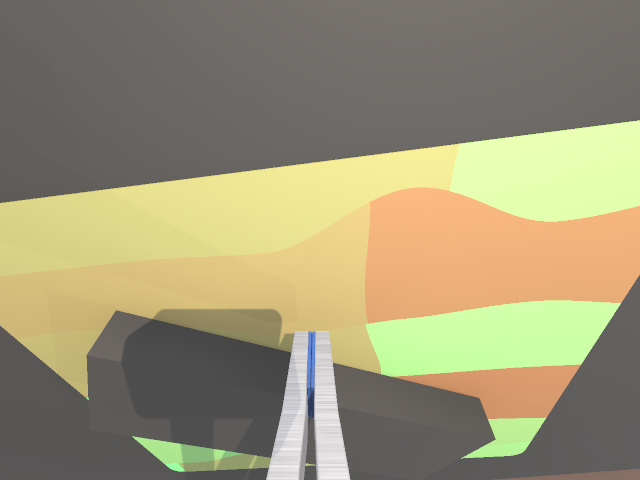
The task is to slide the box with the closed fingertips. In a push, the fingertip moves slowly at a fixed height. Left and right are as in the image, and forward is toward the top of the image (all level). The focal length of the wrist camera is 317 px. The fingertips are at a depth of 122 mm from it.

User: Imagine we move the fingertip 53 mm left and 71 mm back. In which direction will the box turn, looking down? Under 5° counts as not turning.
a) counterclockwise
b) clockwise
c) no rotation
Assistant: a
